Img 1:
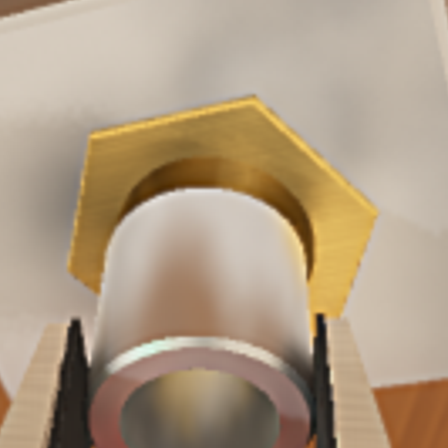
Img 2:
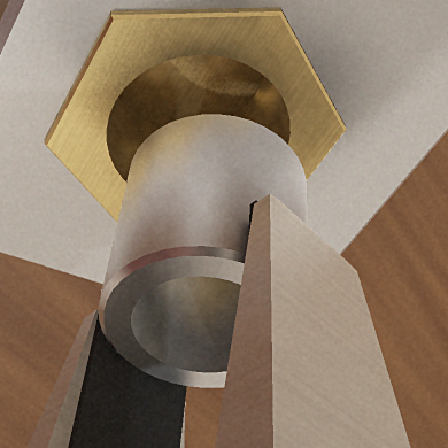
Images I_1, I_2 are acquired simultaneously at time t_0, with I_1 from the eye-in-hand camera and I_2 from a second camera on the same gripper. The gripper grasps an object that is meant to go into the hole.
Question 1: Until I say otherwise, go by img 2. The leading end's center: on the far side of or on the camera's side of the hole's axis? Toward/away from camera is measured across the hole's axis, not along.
far side
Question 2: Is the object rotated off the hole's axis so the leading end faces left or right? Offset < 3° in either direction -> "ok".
right
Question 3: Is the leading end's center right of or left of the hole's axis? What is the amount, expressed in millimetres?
1.3 mm right
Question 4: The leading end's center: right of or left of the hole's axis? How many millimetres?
1.3 mm right
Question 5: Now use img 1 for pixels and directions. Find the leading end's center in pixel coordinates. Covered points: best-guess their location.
(205, 268)
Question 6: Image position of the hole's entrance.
(215, 245)
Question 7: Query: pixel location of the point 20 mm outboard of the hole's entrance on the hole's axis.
(188, 338)
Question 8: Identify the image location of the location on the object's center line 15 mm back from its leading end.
(202, 354)
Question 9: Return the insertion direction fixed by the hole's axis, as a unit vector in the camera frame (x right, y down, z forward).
[0.14, -0.54, 0.83]
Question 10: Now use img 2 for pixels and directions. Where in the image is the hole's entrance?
(200, 137)
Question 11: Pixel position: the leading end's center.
(218, 188)
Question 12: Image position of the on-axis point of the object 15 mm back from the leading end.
(210, 264)
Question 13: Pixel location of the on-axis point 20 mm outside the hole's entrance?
(214, 227)
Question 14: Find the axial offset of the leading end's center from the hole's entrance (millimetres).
9.4
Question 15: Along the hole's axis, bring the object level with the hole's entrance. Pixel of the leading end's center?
(211, 149)
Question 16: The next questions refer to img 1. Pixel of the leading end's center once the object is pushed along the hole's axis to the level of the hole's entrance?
(217, 228)
